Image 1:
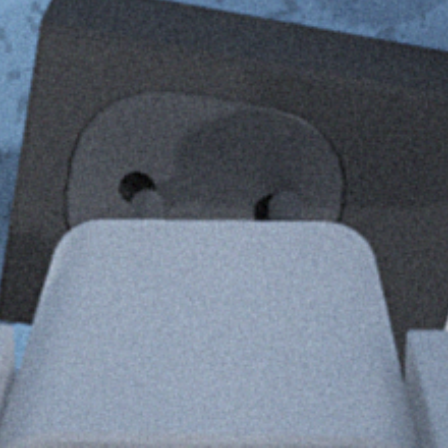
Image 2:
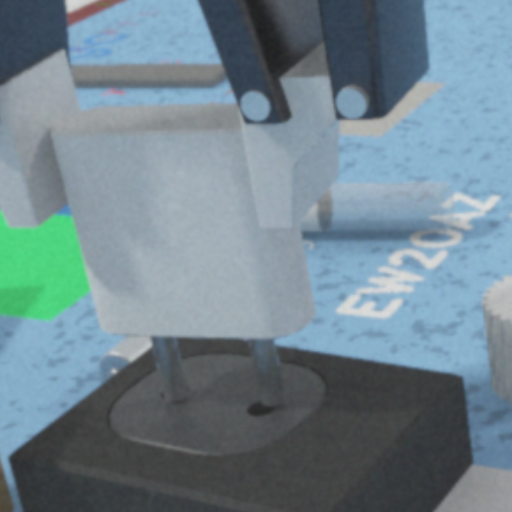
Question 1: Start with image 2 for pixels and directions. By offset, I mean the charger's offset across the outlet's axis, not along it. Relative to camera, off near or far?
Near

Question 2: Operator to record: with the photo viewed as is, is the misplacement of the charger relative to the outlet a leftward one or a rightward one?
Rightward

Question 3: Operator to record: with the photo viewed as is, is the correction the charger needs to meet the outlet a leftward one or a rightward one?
Leftward

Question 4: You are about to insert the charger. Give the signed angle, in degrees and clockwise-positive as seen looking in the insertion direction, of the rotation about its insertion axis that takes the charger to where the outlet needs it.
+11°

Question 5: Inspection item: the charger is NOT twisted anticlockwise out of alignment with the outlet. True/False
False

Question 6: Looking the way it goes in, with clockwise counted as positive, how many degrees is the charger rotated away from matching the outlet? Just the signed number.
-11
